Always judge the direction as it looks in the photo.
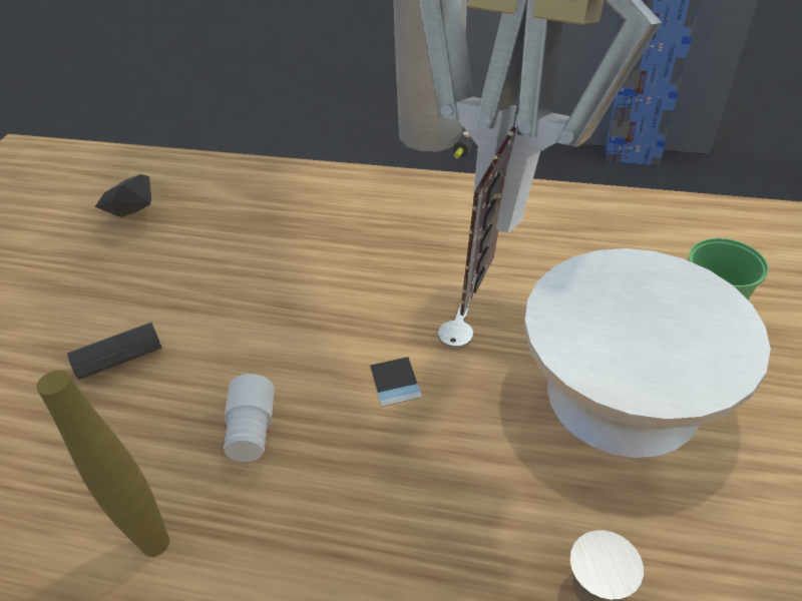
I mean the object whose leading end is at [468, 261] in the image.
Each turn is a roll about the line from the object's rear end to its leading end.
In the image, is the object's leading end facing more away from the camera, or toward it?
Toward
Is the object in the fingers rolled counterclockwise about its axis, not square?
No
